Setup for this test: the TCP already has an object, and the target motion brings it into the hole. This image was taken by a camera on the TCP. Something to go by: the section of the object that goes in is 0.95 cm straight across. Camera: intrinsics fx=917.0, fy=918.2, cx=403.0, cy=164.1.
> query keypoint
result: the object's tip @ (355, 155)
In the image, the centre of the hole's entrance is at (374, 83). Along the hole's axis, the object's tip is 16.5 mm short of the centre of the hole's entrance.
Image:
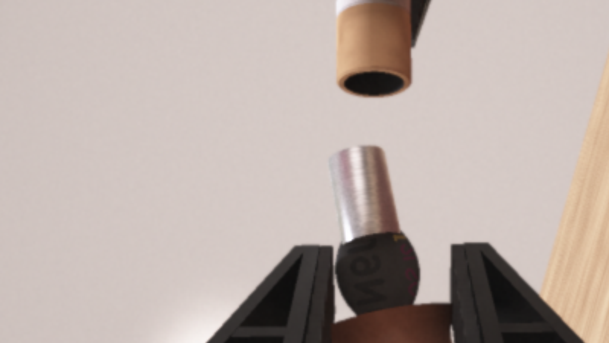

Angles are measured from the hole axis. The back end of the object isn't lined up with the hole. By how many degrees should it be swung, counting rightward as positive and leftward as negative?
-10°
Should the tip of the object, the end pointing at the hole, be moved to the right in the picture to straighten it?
Yes
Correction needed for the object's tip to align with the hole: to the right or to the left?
right
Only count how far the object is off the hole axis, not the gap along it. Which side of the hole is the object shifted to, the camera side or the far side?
The camera side, 8.8 mm.
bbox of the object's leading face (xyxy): [328, 145, 382, 165]
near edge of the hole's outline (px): (374, 71)
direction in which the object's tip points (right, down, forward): [-0.19, -0.93, 0.31]
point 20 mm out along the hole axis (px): (374, 192)
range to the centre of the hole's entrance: 16.3 cm
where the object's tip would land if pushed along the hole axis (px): (355, 62)
